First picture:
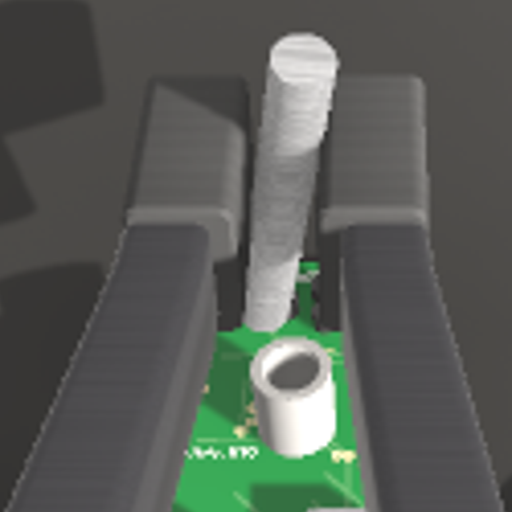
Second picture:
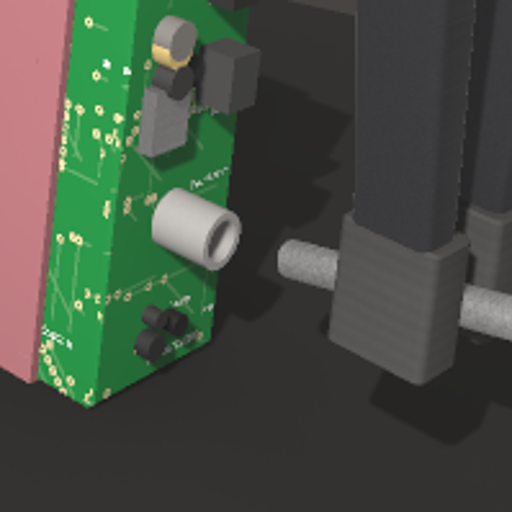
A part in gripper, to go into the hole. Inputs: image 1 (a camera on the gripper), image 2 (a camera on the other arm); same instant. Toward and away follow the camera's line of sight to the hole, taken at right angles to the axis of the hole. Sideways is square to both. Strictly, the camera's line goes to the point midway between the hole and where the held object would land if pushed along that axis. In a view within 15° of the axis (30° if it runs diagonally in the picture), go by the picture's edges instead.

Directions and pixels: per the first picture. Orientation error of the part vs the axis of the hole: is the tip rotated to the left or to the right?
left
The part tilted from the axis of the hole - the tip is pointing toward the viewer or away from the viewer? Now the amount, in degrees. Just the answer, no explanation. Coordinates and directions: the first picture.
15° away
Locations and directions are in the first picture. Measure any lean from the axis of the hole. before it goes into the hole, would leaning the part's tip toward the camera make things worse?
no
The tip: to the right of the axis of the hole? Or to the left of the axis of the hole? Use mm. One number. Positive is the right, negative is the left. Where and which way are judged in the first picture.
-2.4
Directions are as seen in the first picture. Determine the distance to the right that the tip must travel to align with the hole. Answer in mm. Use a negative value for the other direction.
2.4
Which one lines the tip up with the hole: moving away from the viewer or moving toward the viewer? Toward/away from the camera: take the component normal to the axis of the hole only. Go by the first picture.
away
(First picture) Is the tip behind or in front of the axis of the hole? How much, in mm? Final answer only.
0.8 mm in front
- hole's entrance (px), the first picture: [291, 368]
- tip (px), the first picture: [263, 309]
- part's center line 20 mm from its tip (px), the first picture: [278, 219]
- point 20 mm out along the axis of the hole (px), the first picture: [279, 253]
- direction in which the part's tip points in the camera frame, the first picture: [-0.14, 0.56, 0.82]
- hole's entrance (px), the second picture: [222, 241]
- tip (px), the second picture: [290, 258]
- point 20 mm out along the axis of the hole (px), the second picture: [322, 289]
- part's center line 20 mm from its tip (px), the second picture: [384, 283]
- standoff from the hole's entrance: 12.0 mm
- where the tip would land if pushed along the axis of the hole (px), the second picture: [231, 230]
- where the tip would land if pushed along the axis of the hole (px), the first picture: [271, 376]
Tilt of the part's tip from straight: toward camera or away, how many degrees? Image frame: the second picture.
Away, 16°
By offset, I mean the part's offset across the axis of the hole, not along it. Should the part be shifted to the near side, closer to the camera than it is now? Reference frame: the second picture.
Yes
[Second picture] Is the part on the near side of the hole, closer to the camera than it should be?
No
